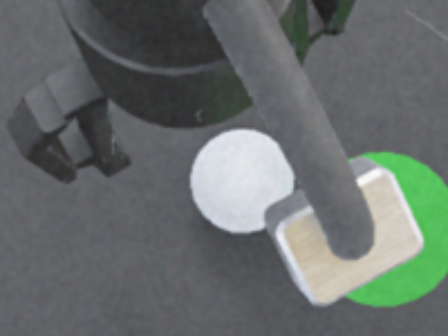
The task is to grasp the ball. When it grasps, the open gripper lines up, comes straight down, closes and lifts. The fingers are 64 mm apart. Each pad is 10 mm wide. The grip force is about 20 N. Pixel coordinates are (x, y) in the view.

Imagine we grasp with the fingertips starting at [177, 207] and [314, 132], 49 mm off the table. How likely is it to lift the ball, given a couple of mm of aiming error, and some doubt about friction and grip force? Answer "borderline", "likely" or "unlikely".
unlikely
